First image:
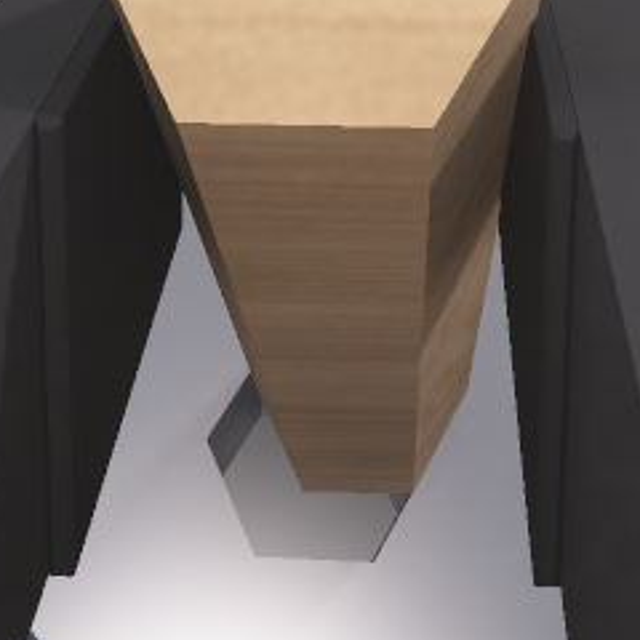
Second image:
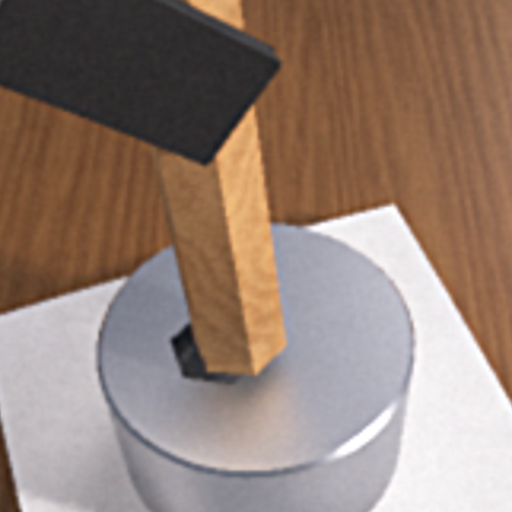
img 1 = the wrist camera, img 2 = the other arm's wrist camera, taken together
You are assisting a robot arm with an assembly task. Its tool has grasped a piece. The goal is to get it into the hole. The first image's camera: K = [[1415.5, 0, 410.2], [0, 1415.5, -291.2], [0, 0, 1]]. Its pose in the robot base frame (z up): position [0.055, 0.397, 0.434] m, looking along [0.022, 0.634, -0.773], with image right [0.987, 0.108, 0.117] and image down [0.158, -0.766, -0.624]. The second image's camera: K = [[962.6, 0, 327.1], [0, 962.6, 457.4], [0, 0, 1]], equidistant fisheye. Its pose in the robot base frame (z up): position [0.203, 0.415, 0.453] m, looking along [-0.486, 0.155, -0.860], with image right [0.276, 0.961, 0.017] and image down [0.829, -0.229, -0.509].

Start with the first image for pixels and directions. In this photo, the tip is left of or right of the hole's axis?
right

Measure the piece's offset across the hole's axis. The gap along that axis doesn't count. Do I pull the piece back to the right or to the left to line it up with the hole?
left

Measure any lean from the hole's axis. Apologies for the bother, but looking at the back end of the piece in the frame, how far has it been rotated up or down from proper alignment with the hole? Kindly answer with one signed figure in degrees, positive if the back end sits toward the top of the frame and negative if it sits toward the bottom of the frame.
-2°

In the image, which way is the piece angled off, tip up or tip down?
Tip up

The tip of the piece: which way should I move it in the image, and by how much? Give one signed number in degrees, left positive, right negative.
6°

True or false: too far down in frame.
False

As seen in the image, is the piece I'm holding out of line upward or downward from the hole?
upward
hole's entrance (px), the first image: (321, 445)
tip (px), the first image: (361, 389)
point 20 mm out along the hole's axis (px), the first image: (335, 398)
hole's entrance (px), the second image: (217, 346)
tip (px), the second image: (240, 342)
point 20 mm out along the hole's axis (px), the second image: (211, 292)
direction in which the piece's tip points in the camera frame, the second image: [0.06, 0.58, 0.81]
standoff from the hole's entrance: 4 mm
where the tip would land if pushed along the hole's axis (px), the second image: (241, 352)
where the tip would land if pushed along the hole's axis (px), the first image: (358, 398)
